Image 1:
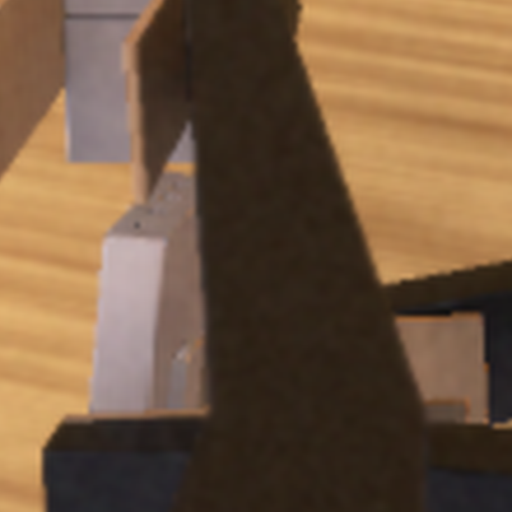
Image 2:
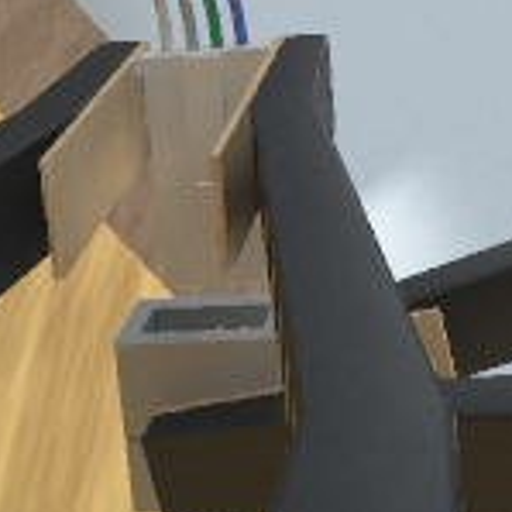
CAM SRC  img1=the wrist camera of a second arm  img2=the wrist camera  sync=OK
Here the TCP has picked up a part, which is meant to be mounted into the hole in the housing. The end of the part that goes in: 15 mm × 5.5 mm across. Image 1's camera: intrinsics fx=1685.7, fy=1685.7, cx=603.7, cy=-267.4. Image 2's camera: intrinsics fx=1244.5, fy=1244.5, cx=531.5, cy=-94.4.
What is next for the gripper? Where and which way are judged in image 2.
Swing the part's tail end 7° towards the camera, pivoting on its tip. Twist it 5° clockwise, as seen from its tail end. Shift the part 3.1 mm left and 2.0 mm away from the camera. Then guide it straight in.

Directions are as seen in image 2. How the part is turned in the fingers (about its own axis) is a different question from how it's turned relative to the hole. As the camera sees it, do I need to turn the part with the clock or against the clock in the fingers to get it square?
with

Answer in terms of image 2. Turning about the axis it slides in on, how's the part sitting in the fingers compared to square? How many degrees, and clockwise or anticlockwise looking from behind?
5 degrees anticlockwise
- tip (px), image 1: [164, 204]
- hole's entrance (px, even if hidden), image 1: [161, 125]
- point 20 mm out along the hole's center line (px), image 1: [166, 334]
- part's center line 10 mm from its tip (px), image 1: [154, 308]
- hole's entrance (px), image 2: [207, 318]
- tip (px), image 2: [228, 276]
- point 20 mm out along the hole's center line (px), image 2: [192, 170]
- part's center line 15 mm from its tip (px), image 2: [216, 159]
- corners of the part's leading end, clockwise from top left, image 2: [171, 275], [290, 262], [286, 278], [163, 291]
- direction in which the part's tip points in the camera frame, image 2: [0.08, 0.99, 0.08]
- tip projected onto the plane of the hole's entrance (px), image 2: [232, 321]
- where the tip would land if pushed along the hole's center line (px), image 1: [162, 137]
